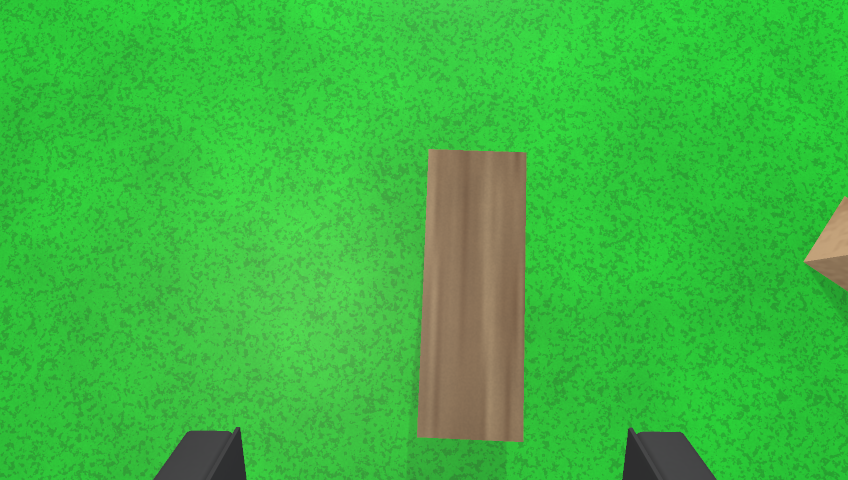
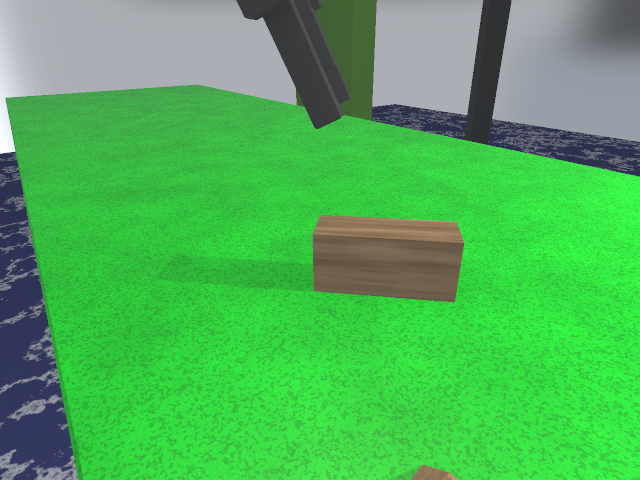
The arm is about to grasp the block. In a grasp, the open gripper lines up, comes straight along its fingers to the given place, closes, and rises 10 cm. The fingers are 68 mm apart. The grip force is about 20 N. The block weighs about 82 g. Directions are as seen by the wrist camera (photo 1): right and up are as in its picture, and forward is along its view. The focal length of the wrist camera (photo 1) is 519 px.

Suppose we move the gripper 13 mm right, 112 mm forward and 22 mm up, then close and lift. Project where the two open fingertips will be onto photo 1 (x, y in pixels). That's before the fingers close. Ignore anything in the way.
(376, 286) and (548, 285)

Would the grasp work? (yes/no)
yes

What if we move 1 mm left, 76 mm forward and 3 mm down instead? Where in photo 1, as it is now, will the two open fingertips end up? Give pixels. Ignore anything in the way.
(321, 372) and (529, 372)

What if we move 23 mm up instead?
(245, 338) and (623, 338)

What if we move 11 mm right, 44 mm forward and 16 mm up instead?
(343, 333) and (601, 333)

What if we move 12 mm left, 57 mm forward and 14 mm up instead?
(272, 332) and (506, 331)

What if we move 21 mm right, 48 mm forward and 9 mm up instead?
(384, 356) and (633, 356)

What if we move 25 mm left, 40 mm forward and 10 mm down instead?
(202, 438) and (467, 439)
